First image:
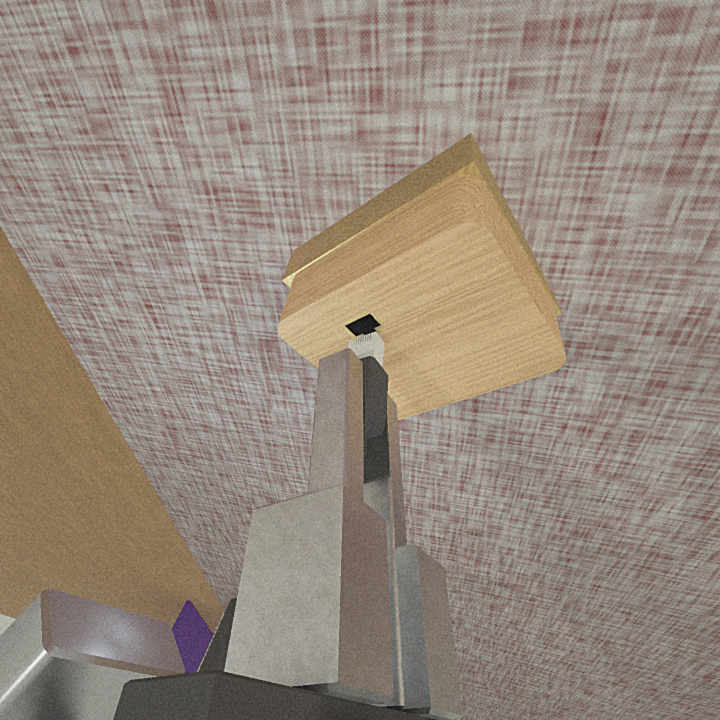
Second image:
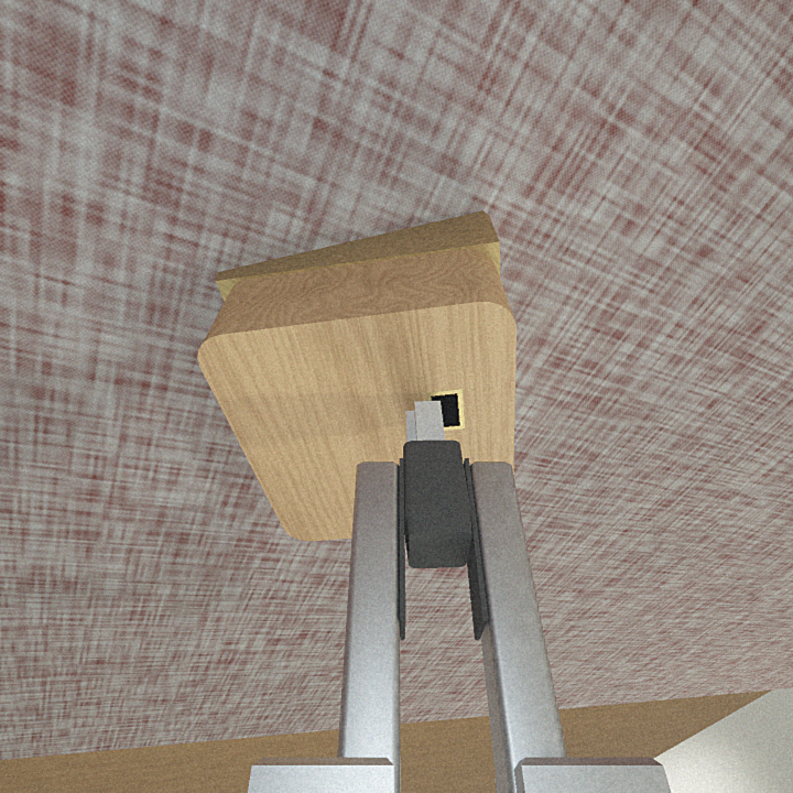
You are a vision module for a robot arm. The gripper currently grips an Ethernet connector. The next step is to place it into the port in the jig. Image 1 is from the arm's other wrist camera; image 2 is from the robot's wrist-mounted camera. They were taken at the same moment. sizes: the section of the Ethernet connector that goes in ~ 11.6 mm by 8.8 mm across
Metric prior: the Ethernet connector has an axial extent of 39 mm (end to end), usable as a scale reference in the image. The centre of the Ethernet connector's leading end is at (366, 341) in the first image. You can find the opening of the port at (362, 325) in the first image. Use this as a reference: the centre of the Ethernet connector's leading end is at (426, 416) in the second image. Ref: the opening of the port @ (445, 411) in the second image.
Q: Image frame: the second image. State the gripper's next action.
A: Roll the Ethernet connector 8° counterclockwise, as seen from its tail end. Move the Ethernet connector 5.3 mm right and 1.6 mm away from the camera. Then guide it straight in.
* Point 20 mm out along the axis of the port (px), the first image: (356, 366)
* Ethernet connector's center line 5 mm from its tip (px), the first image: (365, 350)
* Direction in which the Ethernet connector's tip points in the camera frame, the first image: [0.10, -0.74, 0.67]
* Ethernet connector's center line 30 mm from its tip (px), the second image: (435, 512)
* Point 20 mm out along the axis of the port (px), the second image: (452, 467)
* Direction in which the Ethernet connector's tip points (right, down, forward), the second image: [-0.02, -0.67, 0.74]
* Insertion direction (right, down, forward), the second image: [0.00, -0.65, 0.76]
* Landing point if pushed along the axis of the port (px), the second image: (425, 408)
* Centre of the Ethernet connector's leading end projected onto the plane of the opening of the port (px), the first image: (367, 335)
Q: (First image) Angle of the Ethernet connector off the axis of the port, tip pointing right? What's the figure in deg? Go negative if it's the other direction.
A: -1
